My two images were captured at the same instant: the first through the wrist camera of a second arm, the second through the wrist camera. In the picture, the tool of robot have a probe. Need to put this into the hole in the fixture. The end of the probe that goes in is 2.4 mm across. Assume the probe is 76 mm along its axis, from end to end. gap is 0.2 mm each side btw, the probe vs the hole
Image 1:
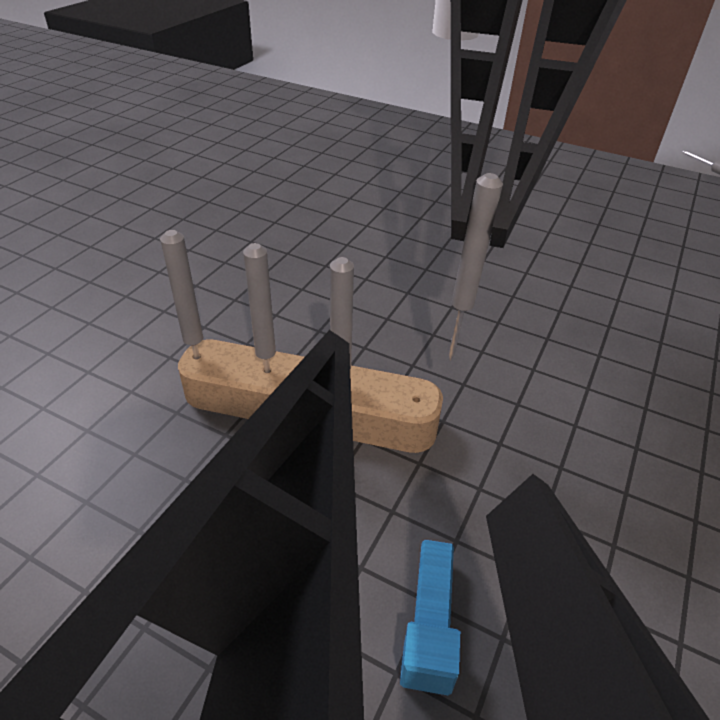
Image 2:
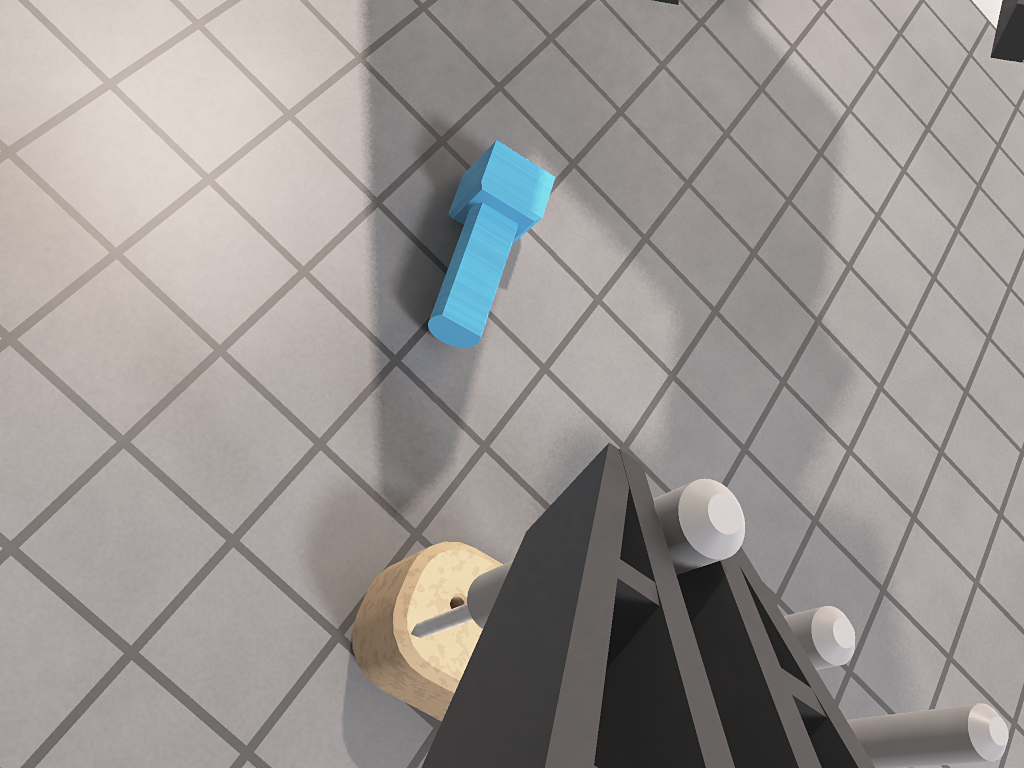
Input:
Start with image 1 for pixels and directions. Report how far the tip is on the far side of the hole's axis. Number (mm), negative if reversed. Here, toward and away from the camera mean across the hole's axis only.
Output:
12.2

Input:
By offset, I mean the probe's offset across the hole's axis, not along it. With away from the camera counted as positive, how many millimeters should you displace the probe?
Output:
-12.2 mm

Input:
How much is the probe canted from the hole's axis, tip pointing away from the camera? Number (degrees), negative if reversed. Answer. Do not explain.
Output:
-1
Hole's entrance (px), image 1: (416, 398)
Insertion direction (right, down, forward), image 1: [-0.03, 0.73, 0.68]
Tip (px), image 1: (450, 360)
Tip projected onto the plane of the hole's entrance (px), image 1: (446, 381)
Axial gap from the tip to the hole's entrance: 11.7 mm
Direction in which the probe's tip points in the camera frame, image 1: [-0.06, 0.74, 0.67]
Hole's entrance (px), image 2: (458, 604)
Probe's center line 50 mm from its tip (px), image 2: (582, 568)
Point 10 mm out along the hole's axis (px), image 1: (419, 380)
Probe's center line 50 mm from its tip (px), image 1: (474, 250)
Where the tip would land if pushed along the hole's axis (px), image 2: (381, 645)

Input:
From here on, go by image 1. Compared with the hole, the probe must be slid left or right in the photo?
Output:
Left

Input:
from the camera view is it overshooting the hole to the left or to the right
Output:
to the right
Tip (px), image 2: (411, 633)

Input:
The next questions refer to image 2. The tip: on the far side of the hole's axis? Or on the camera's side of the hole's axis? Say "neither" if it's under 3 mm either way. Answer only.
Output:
Camera's side

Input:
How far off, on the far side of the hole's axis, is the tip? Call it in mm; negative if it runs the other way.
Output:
-15.9
